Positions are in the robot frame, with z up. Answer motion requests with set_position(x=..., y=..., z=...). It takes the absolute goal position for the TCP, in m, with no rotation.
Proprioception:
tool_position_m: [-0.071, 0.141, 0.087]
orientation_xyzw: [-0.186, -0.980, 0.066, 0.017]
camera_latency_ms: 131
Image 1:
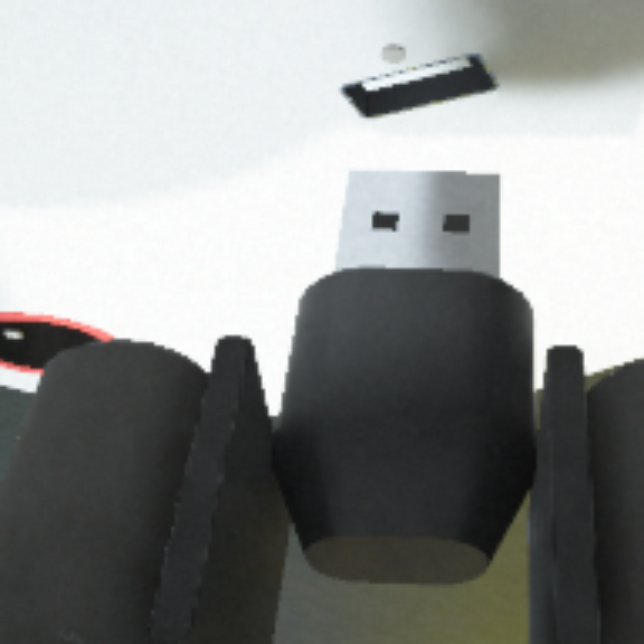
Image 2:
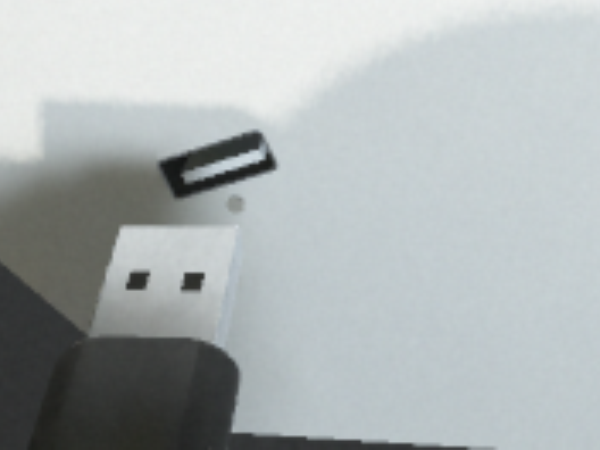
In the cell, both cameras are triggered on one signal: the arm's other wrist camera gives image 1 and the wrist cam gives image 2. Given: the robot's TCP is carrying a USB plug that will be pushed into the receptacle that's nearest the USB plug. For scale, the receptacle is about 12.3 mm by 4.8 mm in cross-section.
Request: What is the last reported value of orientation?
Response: [-0.186, -0.980, 0.066, 0.017]

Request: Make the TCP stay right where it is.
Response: set_position(x=-0.071, y=0.141, z=0.087)
